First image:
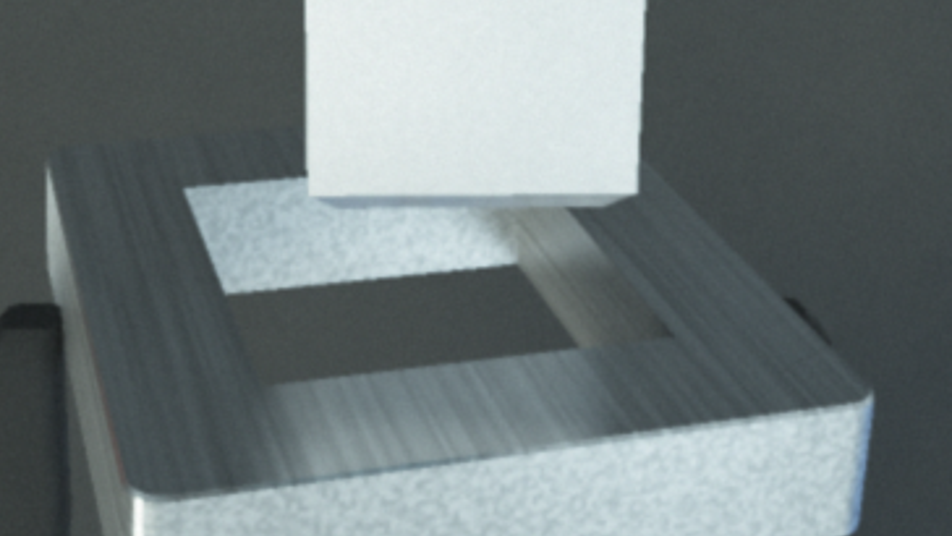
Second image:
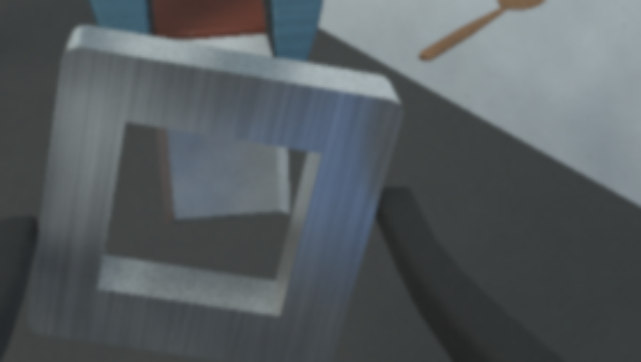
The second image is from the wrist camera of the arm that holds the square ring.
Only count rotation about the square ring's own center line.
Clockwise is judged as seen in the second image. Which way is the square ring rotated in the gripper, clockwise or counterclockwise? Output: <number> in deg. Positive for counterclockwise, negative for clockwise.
-14
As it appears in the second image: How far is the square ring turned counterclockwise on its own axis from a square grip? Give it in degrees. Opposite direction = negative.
-14
